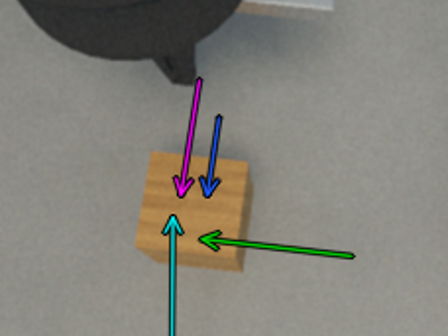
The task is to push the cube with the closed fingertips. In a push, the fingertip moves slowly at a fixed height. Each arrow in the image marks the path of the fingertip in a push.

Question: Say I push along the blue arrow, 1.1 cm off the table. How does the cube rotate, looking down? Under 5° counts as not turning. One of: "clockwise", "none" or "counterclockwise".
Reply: none
